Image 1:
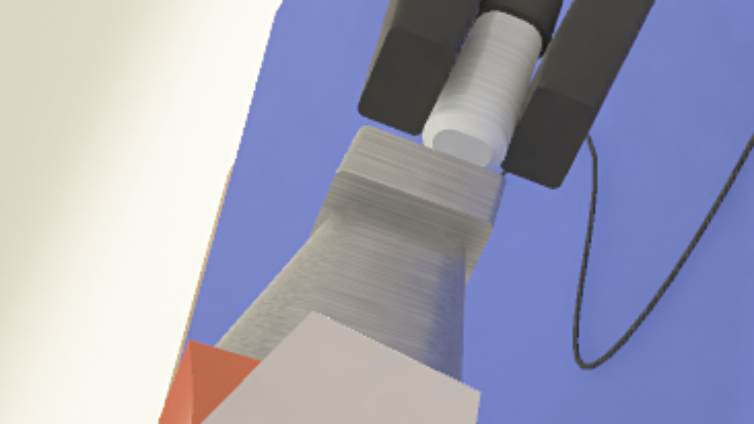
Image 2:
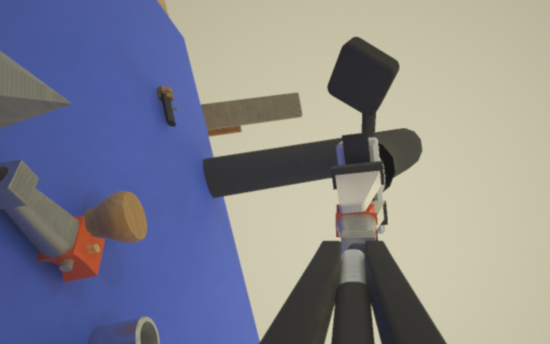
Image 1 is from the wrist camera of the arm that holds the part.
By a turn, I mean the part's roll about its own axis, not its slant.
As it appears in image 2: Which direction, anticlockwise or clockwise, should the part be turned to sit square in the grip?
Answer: Anticlockwise
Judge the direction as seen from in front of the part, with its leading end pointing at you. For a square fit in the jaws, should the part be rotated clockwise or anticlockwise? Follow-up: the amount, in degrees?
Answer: 7° anticlockwise
